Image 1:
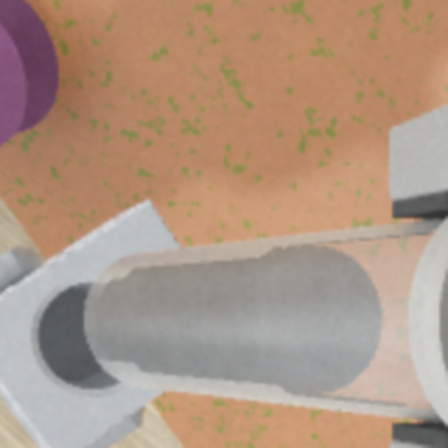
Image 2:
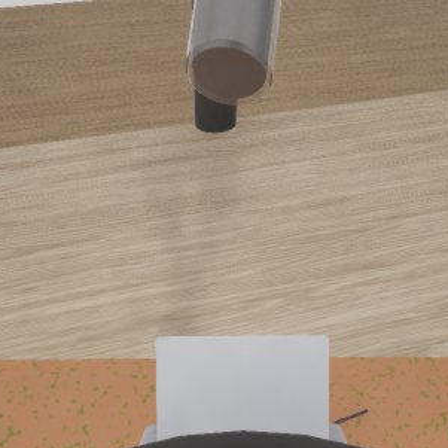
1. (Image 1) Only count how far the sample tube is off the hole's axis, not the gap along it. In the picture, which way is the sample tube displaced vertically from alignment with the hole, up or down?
Up
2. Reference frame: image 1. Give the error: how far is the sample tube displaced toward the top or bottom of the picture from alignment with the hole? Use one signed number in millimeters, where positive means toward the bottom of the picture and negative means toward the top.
-3.2 mm
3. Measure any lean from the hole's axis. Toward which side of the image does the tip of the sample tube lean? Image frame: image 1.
Left
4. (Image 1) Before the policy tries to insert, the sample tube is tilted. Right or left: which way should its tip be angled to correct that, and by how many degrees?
Right, 12 degrees
